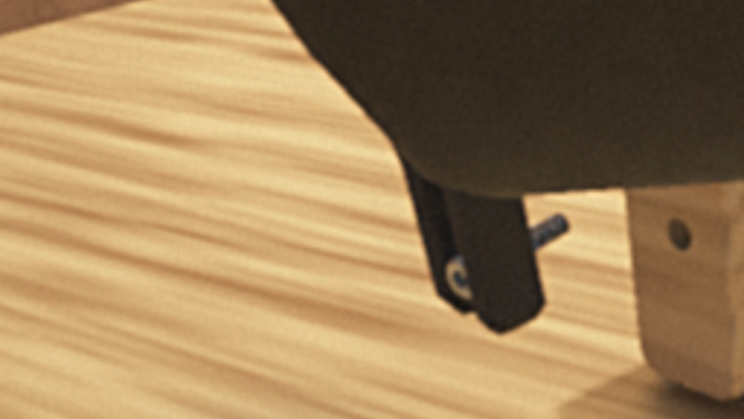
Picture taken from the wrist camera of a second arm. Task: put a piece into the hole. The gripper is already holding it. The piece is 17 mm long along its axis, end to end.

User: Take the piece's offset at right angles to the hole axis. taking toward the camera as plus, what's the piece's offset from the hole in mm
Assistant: +2.3 mm

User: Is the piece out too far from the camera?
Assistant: No

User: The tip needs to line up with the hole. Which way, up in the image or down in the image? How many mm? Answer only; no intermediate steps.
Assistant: down, 6.7 mm

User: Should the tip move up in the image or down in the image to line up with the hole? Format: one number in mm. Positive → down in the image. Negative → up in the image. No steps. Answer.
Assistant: 6.7

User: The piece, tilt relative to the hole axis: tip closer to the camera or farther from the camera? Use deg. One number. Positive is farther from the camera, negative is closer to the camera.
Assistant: 2

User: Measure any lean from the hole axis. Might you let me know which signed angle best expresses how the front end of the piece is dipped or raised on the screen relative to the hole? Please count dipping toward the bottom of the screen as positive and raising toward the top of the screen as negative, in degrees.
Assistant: -6°

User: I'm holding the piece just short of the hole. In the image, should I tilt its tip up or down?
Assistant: Down

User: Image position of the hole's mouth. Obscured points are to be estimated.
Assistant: [679, 234]

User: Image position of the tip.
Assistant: [562, 223]

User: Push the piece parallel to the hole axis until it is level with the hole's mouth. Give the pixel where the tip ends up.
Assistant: [670, 181]
